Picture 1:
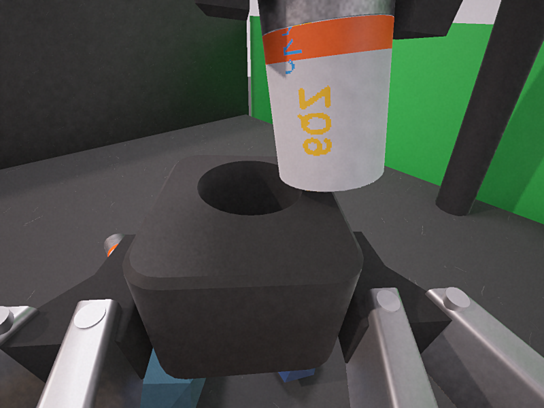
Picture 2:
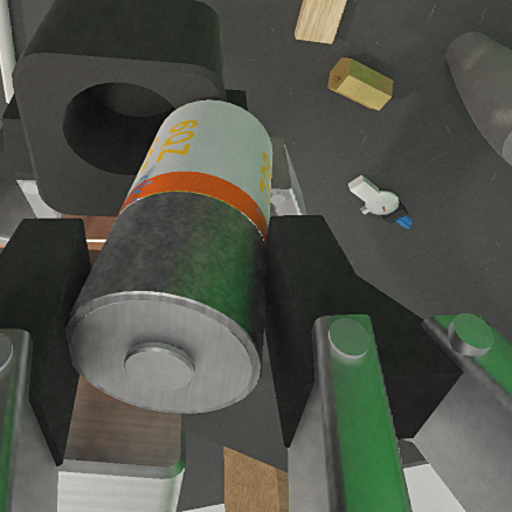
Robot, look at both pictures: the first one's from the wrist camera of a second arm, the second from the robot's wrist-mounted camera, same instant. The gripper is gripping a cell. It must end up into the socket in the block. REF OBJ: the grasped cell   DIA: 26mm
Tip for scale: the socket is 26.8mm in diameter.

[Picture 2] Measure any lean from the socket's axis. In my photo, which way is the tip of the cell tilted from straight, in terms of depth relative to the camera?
Away from the camera
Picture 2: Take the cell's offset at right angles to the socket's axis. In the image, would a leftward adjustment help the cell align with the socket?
Yes
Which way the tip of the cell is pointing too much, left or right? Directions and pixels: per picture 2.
It points too much to the right.
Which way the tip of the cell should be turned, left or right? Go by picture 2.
It should be turned to the left.
